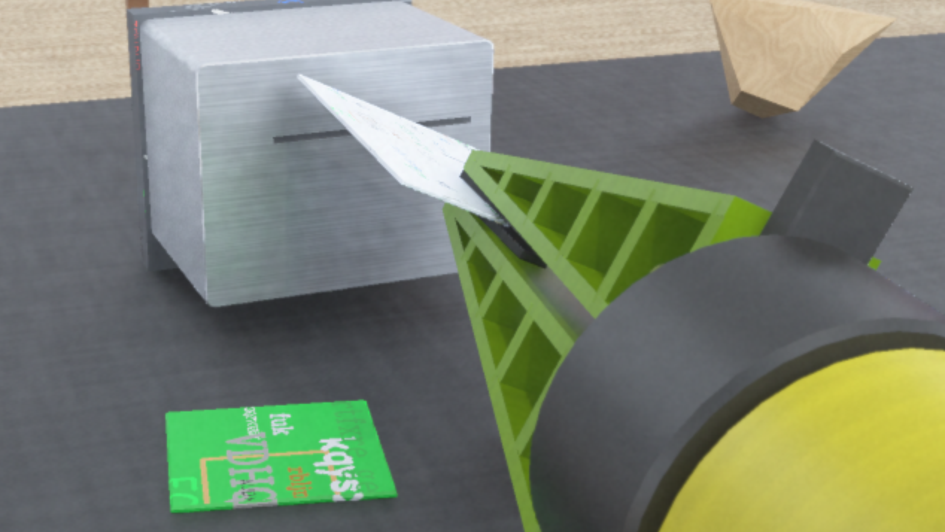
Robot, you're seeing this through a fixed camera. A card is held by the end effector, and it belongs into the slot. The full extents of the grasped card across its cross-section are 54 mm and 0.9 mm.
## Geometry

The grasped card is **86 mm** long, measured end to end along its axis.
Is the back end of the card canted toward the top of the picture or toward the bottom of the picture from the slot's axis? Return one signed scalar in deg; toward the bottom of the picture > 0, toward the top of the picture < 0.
1
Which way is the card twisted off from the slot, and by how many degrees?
Clockwise, 26°
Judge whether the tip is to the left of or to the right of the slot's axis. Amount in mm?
right, 0.2 mm
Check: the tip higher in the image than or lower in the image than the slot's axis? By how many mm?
higher, 6.7 mm
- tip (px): (393, 115)
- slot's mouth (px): (374, 129)
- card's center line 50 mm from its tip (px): (459, 175)
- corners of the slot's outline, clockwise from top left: (275, 136), (469, 116), (468, 123), (275, 143)
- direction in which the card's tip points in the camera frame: [-0.26, -0.40, 0.88]
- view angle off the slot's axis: 26°
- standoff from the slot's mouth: 11.9 mm
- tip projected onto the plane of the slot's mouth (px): (375, 104)
